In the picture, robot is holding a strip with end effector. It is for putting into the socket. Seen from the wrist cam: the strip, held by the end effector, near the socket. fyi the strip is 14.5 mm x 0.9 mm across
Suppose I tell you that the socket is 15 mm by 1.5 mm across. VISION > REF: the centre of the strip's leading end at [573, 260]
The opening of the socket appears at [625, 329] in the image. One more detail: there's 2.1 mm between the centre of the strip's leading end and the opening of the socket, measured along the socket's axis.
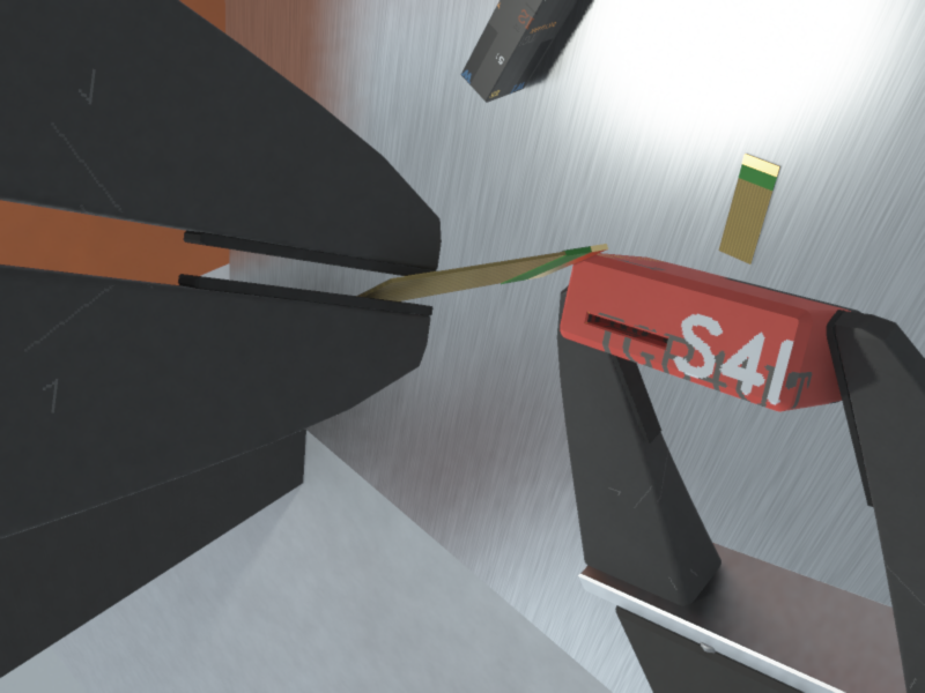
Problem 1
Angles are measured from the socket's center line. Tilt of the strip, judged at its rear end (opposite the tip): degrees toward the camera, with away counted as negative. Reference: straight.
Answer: -3°
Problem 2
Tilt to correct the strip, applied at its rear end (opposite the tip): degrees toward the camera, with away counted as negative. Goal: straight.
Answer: 3°
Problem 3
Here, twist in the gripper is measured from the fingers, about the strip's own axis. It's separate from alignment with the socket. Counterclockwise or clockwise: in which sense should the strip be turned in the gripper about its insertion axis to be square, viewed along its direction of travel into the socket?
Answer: Clockwise
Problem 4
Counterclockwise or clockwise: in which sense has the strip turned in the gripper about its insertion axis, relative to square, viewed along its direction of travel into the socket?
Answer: Counterclockwise
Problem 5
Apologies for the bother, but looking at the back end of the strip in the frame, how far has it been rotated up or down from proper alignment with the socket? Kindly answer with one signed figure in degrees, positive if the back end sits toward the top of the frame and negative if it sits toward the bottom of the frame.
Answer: -9°
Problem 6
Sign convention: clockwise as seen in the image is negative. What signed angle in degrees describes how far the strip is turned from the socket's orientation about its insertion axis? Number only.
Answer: 30
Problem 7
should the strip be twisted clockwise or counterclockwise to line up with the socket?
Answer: clockwise
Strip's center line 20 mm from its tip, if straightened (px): [488, 254]
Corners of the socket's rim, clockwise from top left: [587, 313], [667, 338], [665, 347], [585, 322]
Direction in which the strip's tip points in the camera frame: [0.72, -0.17, 0.67]
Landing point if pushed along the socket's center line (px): [581, 261]
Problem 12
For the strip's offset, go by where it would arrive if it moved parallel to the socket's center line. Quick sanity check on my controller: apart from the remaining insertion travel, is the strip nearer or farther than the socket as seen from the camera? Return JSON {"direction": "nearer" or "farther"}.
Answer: {"direction": "farther"}
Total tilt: 9 degrees
